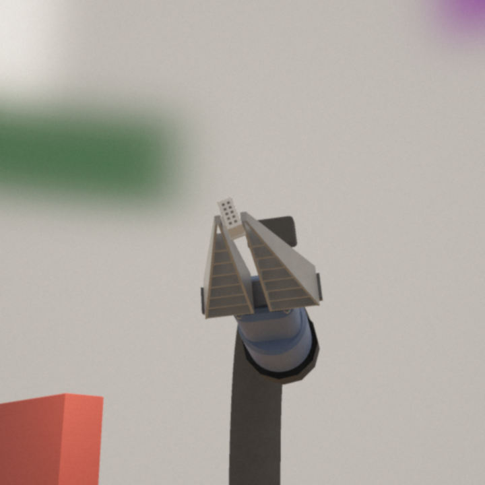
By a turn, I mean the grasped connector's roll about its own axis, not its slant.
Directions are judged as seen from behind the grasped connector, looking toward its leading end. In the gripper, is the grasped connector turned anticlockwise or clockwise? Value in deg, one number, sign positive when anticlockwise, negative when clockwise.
-15.3
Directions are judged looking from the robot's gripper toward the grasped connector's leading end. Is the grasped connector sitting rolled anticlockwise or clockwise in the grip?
Clockwise
